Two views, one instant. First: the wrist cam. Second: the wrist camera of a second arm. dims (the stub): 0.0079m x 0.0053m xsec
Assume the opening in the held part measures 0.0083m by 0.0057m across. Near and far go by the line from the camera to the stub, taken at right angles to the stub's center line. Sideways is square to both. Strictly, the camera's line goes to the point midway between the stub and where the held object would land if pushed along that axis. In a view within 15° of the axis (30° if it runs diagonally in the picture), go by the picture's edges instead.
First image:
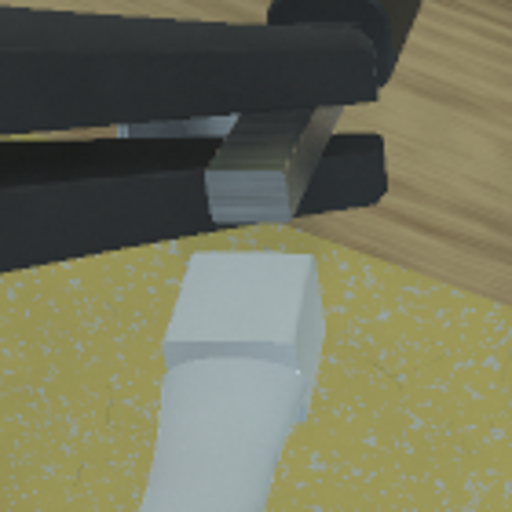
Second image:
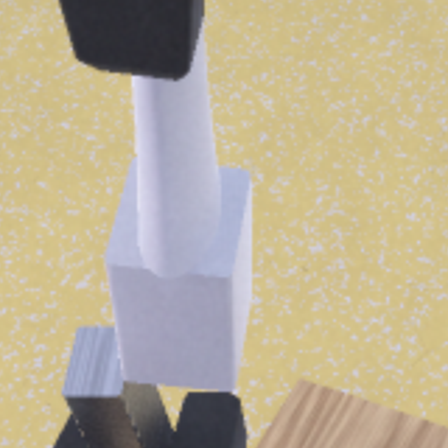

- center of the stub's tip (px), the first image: [248, 197]
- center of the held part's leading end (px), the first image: [260, 291]
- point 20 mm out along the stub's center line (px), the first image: [197, 291]
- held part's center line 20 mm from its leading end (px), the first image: [226, 421]
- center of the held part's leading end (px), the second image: [189, 335]
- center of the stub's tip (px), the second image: [99, 360]
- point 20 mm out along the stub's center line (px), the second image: [28, 198]
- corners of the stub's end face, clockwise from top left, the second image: [77, 326], [135, 326], [121, 395], [61, 395]
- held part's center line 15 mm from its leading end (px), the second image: [180, 210]
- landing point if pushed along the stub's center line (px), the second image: [196, 355]
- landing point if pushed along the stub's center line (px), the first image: [266, 278]
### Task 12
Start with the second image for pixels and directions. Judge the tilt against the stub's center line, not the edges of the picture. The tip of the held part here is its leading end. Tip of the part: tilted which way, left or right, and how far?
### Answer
8.5° to the left
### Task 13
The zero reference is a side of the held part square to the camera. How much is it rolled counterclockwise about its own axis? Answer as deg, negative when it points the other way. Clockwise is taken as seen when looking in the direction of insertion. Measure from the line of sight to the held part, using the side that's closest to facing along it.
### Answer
-12.1
